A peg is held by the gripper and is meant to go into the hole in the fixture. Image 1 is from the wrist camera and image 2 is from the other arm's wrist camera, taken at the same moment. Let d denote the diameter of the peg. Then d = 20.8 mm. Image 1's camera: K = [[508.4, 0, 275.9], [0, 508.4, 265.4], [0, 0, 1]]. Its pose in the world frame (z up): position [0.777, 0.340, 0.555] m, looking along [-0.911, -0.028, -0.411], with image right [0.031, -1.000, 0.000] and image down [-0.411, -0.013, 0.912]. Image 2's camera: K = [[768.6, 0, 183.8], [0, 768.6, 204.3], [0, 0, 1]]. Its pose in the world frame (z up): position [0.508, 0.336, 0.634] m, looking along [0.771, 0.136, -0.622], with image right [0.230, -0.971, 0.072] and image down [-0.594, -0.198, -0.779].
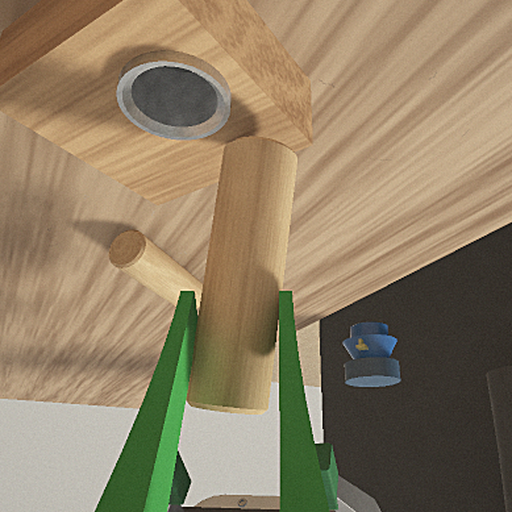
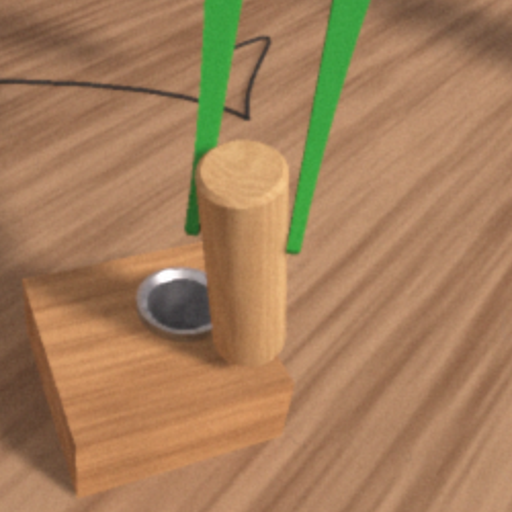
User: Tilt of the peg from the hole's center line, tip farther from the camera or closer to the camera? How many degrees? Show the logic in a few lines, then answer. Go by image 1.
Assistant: If it were straight, the peg would be seen about 53° from end-on
It's seen about 65° from end-on
Its back end leans 65 - 53 = 12° farther from the camera, so its tip points closer to the camera
Final answer: 12 degrees closer

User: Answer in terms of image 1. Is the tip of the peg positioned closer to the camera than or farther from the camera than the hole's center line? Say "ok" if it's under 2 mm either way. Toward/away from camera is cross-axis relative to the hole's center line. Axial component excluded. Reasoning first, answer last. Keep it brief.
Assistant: Image 1: tip at [261, 151], hole at [174, 104]
Image 2: tip at [249, 337], hole at [183, 298]
Let g be the gap along the axis, d the offset away from image 1's camera, and s the offset to the right in image 1
s ≈ 23.7 mm
In image 1 it looks 8.6 mm out along the axis: 0.76 g + 0.65 d - 0.07 s = 8.6
In image 2 it looks -9.0 mm out along the axis: 0.7 g - 0.69 d - 0.19 s = -9.0
Solving: g = 4.2 mm, d = 10.8 mm
Final answer: farther

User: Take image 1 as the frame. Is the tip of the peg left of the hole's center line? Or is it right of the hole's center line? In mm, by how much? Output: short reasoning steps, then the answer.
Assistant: Tip at [261, 151], hole at [174, 104]
Gap along the axis ≈ 4.3 mm
Pushed straight in, it lands at [261, 139]
Its miss has a component of 88.6 px right
Scale that way ≈ 3.73 px/mm
Offset = 88.6 / 3.73 = 23.8 mm
Final answer: 23.8 mm right
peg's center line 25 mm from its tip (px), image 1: [249, 237]
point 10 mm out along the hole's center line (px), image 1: [171, 136]
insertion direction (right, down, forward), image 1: [0.00, -0.91, 0.41]
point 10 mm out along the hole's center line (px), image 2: [185, 275]
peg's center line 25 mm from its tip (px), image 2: [246, 286]
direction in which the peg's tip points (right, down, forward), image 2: [0.09, 0.66, 0.75]
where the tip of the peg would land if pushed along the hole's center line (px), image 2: [247, 346]
